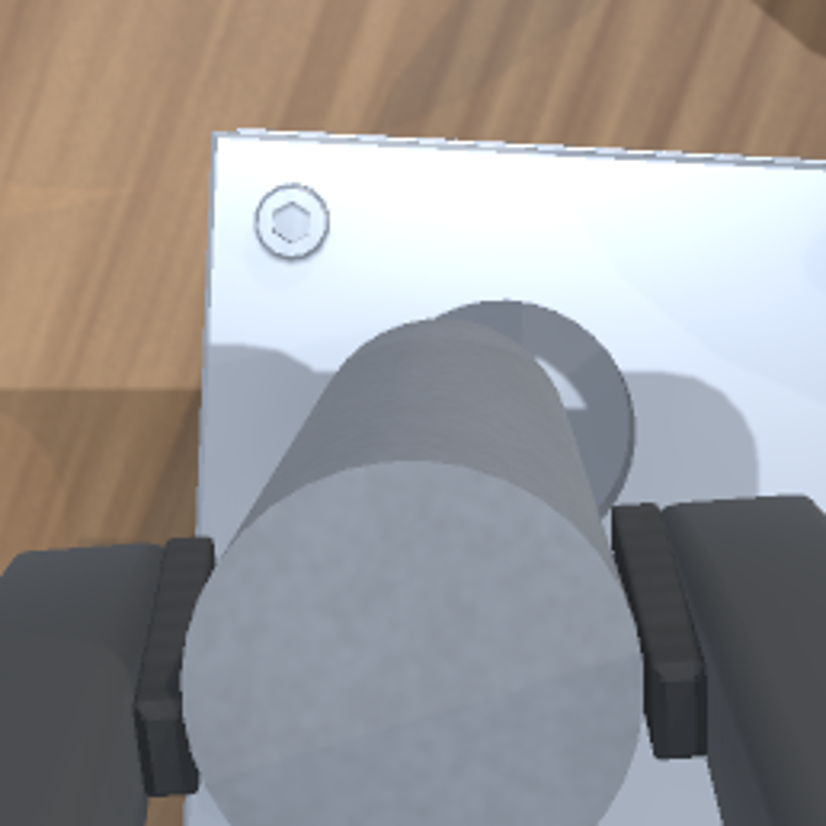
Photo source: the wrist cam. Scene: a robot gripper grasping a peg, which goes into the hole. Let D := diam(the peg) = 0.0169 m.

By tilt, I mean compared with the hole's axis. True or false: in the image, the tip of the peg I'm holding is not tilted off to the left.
True
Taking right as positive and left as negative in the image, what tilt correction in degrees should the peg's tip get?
-2°
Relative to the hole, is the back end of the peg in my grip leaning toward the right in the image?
No
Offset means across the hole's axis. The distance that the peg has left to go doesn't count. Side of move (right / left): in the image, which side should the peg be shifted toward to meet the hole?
Right
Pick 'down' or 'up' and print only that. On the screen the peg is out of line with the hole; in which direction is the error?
down
